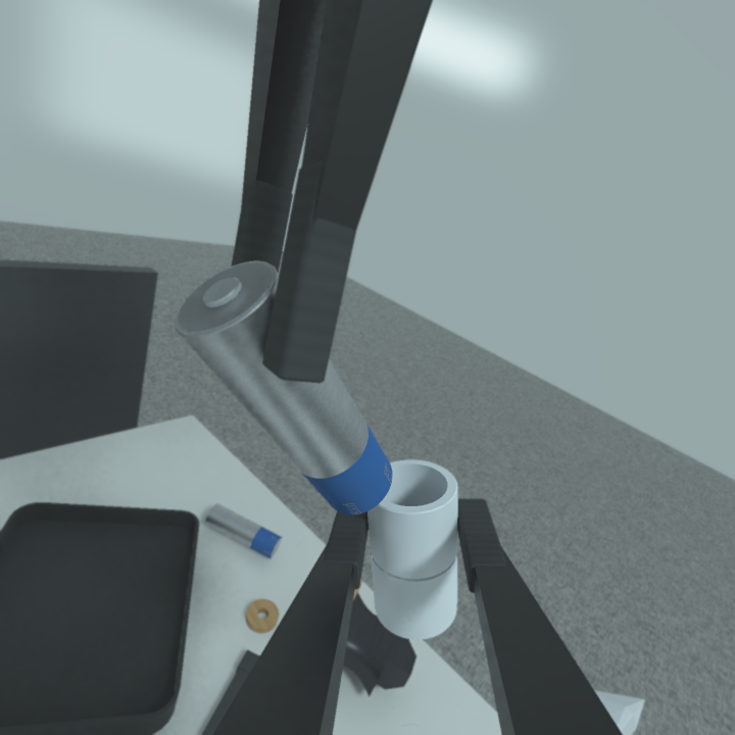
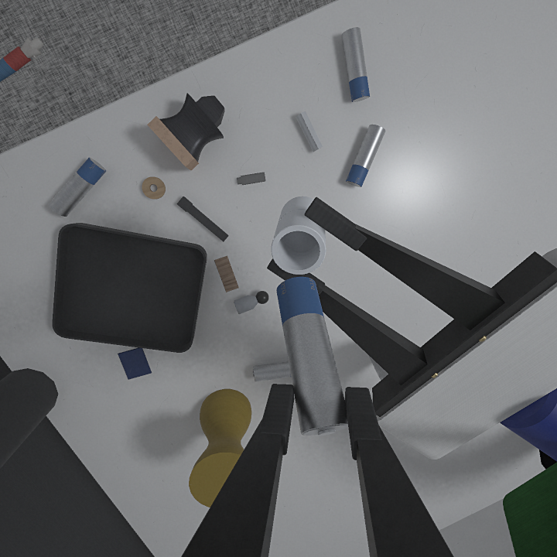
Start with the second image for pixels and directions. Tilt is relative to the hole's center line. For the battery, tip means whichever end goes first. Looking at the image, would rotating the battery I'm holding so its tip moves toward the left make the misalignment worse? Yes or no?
Yes

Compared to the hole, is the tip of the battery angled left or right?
Left.

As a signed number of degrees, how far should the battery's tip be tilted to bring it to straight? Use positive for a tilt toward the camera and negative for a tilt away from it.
-26°

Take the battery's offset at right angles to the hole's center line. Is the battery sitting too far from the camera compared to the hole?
Yes
